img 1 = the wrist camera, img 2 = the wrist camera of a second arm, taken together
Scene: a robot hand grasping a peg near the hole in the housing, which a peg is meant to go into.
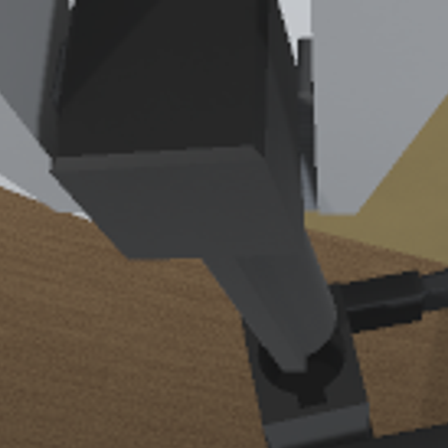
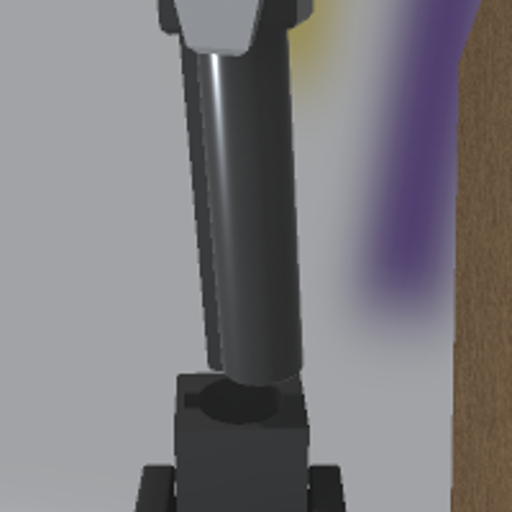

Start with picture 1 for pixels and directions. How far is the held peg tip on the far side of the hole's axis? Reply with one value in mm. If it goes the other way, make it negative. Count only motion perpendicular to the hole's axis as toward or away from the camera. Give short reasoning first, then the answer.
Picture 1: leading end at (295, 318), hole at (301, 351)
Picture 2: leading end at (263, 369), hole at (240, 399)
Let g be the gap along the axis, d the offset away from picture 1's camera, and s the offset to the right in picture 1
s ≈ 0.0 mm
In picture 1 it looks 6.0 mm out along the axis: 0.32 g + 0.95 d = 6.0
In picture 2 it looks 5.3 mm out along the axis: 0.83 g - 0.55 s = 5.3
Solving: g = 6.4 mm, d = 4.2 mm
Answer: 4.2

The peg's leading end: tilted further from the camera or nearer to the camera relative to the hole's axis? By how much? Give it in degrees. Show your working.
Leading end at (295, 318)
50 mm back along its center line: (236, 209)
If it were straight, that would be at (269, 181)
The difference has a component of 20.4 px nearer to the camera
At about 6.88 px/mm, that's 20.4 / 6.88 = 3.0 mm
Its rear end leans asin(3.0 / 50) = 3° that way, so its leading end points further from the camera
Answer: 3° further

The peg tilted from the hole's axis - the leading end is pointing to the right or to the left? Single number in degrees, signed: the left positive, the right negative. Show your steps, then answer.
Leading end at (295, 318)
50 mm back along its center line: (236, 209)
If it were straight, that would be at (269, 181)
The difference has a component of 37.3 px to the left
At about 7.81 px/mm, that's 37.3 / 7.81 = 4.8 mm
Its rear end leans asin(4.8 / 50) = 6° that way, so its leading end points to the right
Answer: -6

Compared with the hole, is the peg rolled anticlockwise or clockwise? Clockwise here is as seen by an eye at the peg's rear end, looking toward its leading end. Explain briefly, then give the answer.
Across its leading end, its midline runs from (259, 319) to (331, 316)
Matched to the hole, that would run from (260, 326) to (330, 309)
So it's rolled about 12° clockwise
Answer: Clockwise
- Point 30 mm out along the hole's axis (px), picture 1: (289, 288)
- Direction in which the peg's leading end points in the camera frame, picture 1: [0.12, 0.41, 0.90]
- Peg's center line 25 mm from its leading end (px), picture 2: (254, 238)
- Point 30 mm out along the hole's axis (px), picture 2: (239, 250)
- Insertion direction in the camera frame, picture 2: [0.00, 0.90, 0.43]
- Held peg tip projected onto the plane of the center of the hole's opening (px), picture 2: (262, 399)
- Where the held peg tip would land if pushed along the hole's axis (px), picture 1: (297, 330)

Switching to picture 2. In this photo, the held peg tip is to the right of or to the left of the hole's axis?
Right
